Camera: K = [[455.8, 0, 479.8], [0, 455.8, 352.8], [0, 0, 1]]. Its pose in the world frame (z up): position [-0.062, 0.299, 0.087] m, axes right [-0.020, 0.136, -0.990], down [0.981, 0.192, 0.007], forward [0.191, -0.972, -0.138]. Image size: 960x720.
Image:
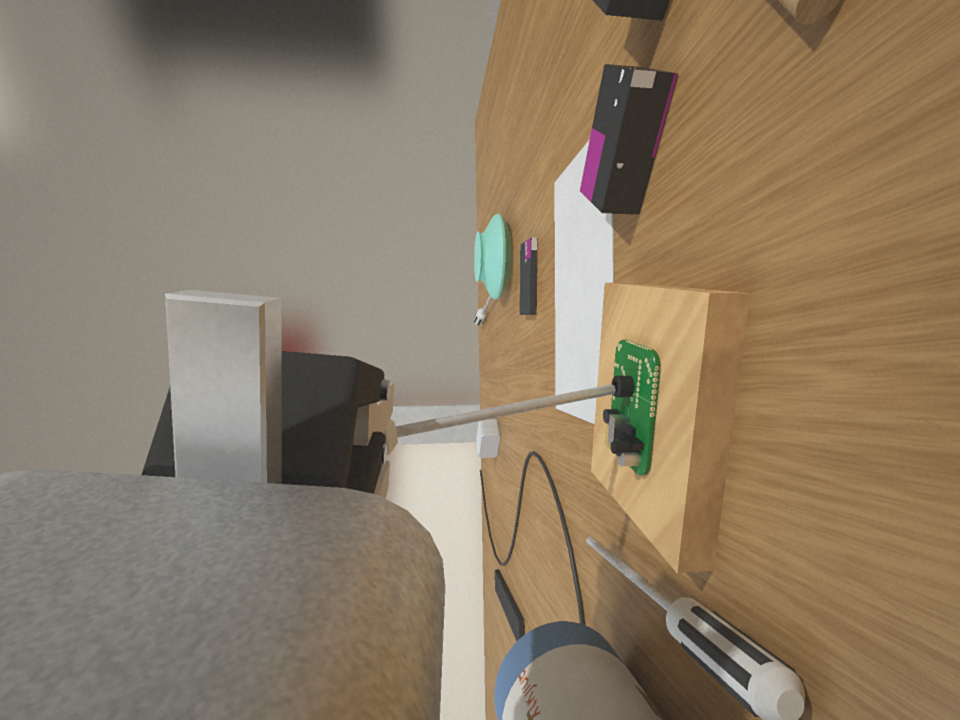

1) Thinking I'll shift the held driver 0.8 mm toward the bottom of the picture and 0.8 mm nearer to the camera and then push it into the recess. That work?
Not yet. That move goes the wrong way. Swing the held driver's tail end 9 deg toward the top of the picture and 6 deg further from the camera, pivoting on its leading end. Twist it 2 deg anticlockwise, as seen from its tail end. Move the held driver 0.8 mm toward the top of the picture and 0.8 mm nearer to the camera. Then guide it straight in.
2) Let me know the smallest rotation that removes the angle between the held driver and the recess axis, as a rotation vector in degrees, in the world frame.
[9, -7, 0]
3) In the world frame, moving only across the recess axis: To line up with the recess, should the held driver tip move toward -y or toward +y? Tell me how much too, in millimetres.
+y, 0.5 mm
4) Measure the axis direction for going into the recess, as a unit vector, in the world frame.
[0.00, 0.00, -1.00]
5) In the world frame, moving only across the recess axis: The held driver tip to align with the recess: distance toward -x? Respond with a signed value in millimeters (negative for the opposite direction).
1.0
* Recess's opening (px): (615,386)
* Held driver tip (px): (613,389)
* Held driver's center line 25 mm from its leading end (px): (546,402)
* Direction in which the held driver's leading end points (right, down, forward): [0.95, -0.15, 0.26]
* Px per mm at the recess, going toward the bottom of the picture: 2.9
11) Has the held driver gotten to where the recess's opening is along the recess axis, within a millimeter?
Yes
